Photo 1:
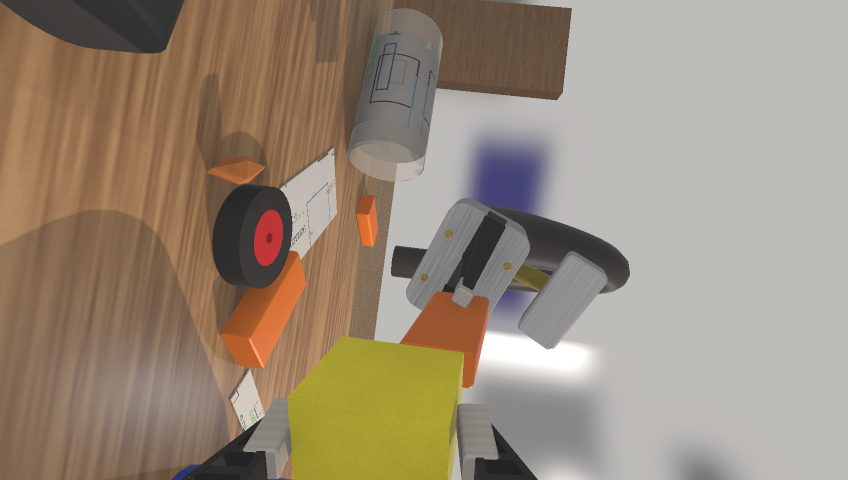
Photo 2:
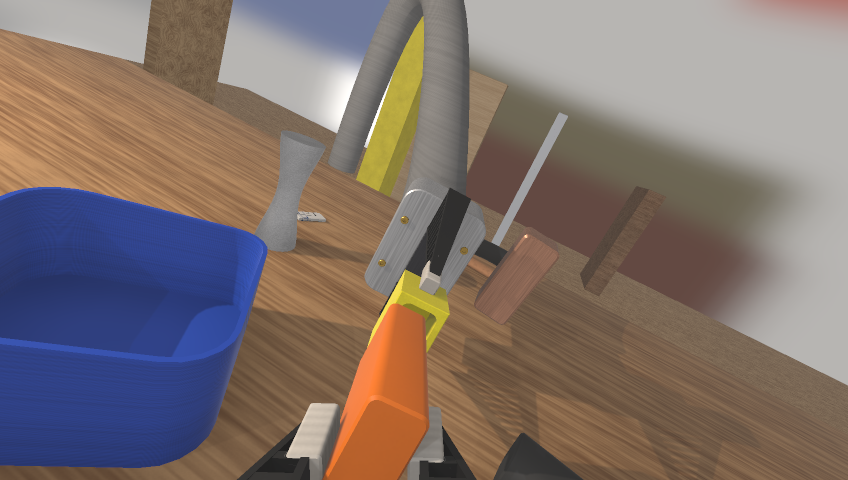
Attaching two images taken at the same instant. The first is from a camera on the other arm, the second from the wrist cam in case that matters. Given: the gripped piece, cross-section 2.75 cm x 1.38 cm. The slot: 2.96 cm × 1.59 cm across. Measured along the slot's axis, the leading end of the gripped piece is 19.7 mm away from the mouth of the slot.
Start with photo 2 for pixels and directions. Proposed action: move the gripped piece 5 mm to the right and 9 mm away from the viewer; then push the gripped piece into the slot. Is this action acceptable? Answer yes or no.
No. Swing the gripped piece's back end 4° away from the viewer, pivoting on its tip. Then make that move, and guide it straight in.
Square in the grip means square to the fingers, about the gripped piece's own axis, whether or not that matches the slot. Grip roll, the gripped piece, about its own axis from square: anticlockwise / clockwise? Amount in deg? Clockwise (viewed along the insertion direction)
Clockwise, 26°
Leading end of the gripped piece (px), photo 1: [434, 365]
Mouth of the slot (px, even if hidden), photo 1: [401, 377]
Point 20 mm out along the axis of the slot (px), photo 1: [416, 343]
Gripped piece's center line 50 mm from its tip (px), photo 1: [459, 309]
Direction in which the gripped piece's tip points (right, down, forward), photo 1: [-0.27, 0.20, -0.94]
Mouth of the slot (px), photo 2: [405, 338]
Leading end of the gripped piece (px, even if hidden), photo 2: [392, 342]
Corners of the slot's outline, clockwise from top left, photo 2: [404, 300], [439, 317], [406, 374], [372, 359]
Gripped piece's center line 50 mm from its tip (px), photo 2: [373, 448]
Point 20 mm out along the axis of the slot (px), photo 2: [402, 366]
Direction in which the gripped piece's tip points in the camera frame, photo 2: [-0.01, -0.16, 0.99]
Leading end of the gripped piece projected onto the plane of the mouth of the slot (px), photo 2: [396, 317]
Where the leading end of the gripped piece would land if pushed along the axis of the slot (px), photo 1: [422, 403]
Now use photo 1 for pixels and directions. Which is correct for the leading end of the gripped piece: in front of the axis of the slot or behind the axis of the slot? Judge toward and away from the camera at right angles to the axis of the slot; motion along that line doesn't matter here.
Behind
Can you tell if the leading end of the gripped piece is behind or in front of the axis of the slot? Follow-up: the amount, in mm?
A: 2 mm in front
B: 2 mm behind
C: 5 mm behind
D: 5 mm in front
C
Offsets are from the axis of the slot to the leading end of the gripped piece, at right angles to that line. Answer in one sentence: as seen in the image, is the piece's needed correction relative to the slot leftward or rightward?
Its needed correction is leftward.
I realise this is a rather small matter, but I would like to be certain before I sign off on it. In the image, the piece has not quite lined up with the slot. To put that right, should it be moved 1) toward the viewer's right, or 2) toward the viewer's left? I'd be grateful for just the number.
2
